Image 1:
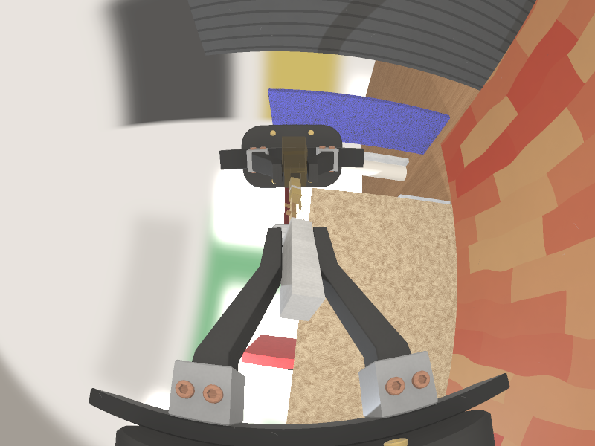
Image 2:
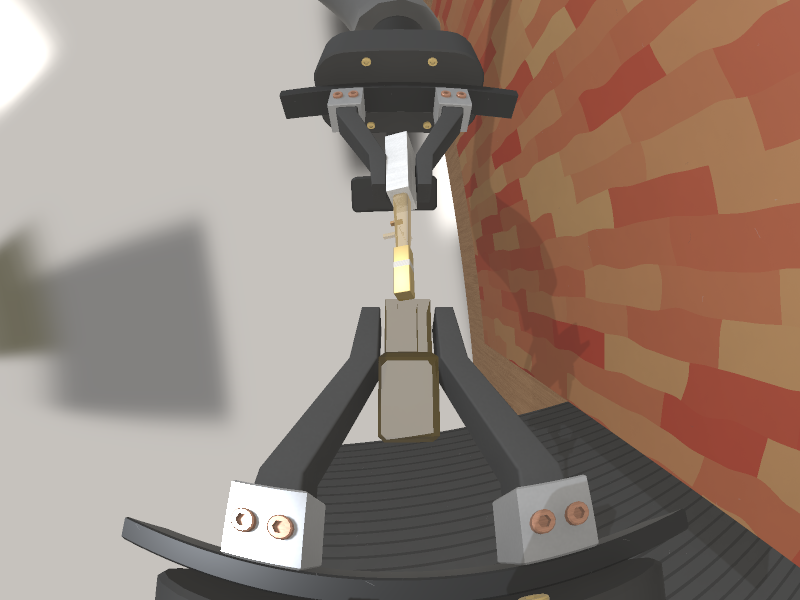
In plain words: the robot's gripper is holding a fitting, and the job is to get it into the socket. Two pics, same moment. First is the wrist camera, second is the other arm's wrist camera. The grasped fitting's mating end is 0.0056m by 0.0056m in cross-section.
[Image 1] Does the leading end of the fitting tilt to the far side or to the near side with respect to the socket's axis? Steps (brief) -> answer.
Leading end at (294, 181)
50 mm back along its center line: (297, 241)
If it were straight, that would be at (298, 251)
The difference has a component of 9.6 px to the near side
At about 1.46 px/mm, that's 9.6 / 1.46 = 6.6 mm
Its back end leans asin(6.6 / 50) = 8° that way, so its leading end points to the far side
=> far side
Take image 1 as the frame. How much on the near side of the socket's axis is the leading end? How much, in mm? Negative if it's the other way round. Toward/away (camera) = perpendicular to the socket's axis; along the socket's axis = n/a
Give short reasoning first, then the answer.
Image 1: leading end at (294, 181), socket at (295, 177)
Image 2: leading end at (404, 296), socket at (407, 306)
Let g be the gap along the axis, d the offset away from image 1's camera, and s the offset to the right in image 1
s ≈ -0.9 mm
In image 1 it looks 2.5 mm out along the axis: 0.58 g + 0.81 d = 2.5
In image 2 it looks 3.3 mm out along the axis: 0.94 g + 0.34 d - 0.03 s = 3.3
Solving: g = 3.2 mm, d = 0.8 mm
=> -0.8
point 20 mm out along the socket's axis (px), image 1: (297, 199)
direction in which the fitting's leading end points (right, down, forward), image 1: [-0.03, -0.61, 0.79]
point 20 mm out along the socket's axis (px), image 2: (406, 250)
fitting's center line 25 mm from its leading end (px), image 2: (402, 235)
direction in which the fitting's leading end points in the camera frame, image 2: [0.01, 0.87, -0.50]
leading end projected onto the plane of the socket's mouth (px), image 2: (404, 305)
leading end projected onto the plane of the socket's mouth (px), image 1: (294, 178)
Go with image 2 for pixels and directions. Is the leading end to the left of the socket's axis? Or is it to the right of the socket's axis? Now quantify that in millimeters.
0.8 mm left
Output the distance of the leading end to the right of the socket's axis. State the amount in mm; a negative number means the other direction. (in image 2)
-0.8
